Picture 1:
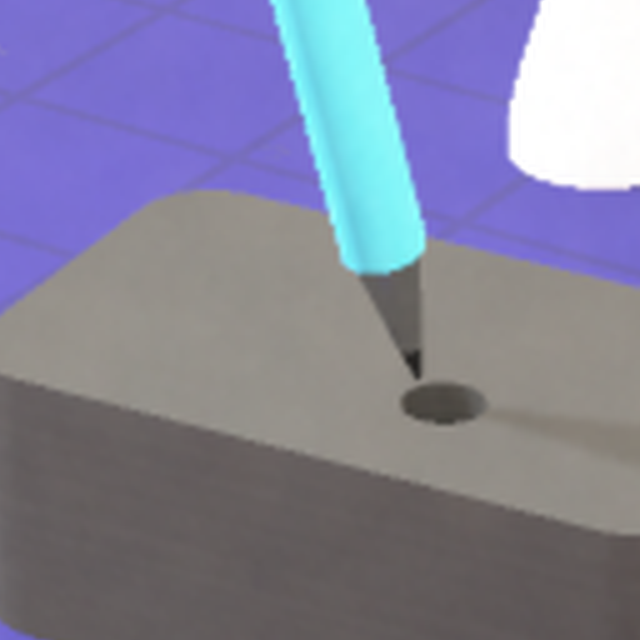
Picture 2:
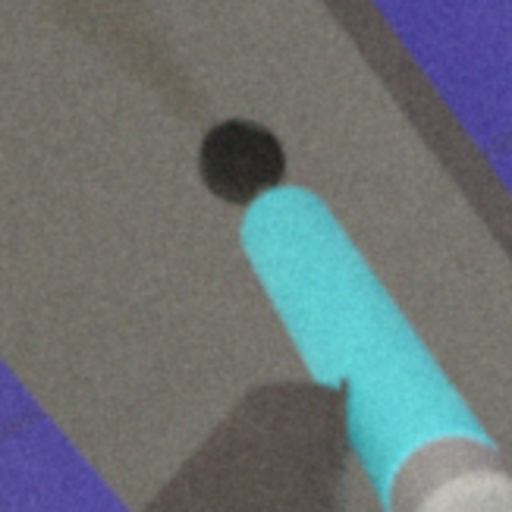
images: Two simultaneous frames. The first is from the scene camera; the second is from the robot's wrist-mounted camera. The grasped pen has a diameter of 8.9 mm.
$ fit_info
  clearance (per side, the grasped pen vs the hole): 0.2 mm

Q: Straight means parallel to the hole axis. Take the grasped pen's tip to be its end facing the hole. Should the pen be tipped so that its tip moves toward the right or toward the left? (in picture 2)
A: Its tip should move toward the right.

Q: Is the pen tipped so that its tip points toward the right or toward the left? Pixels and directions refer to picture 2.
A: Its tip points toward the left.

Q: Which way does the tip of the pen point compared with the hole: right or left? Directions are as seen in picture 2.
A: Left

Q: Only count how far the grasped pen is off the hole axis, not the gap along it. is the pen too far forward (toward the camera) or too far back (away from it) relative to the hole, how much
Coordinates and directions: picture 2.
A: too far back, 1 mm

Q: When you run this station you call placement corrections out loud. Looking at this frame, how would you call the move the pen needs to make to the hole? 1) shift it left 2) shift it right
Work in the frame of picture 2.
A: 1
